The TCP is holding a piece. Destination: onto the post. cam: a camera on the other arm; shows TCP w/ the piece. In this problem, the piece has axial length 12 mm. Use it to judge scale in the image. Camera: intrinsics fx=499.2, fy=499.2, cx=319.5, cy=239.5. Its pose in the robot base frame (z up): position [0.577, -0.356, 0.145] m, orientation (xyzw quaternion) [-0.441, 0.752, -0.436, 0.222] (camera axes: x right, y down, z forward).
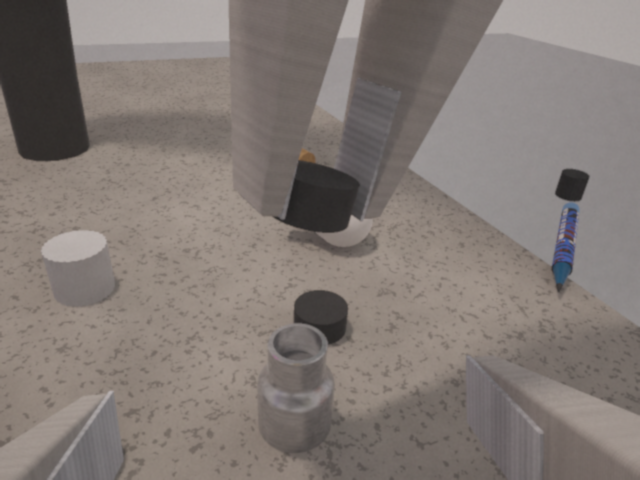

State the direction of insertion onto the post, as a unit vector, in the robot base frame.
[0.00, 0.00, -1.00]
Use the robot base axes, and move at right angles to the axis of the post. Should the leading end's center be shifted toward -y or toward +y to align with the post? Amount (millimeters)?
0.8 mm +y
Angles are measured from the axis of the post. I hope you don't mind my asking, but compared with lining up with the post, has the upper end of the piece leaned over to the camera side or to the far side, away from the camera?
Far side
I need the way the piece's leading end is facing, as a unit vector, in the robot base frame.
[-0.05, 0.25, -0.97]
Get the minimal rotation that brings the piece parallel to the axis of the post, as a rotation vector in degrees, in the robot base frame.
[-14, -3, 0]
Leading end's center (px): [306, 215]
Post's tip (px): [297, 342]
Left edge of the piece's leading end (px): [263, 205]
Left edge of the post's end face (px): [267, 341]
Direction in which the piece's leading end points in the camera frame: [-0.24, 0.90, 0.36]
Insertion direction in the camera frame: [-0.05, 0.85, 0.52]
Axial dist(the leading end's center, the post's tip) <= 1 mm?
No
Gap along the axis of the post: 45.2 mm
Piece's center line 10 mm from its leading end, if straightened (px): [307, 180]
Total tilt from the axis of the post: 15°
